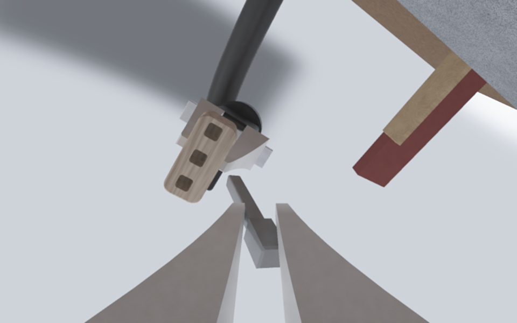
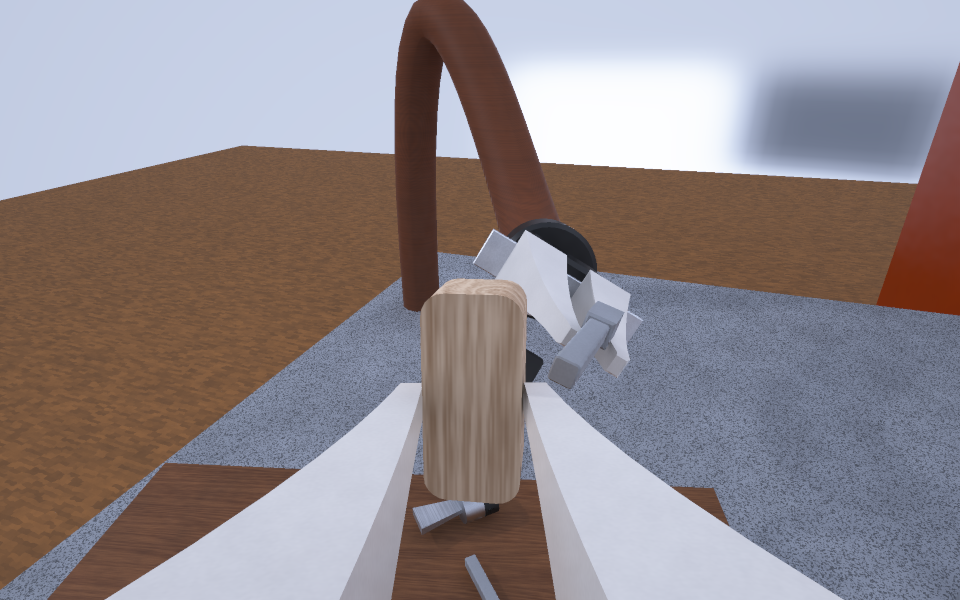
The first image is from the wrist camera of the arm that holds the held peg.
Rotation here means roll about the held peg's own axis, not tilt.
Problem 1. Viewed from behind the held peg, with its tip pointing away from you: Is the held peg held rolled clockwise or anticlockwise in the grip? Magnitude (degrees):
Clockwise, 13.6 deg

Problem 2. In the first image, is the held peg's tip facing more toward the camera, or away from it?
Away
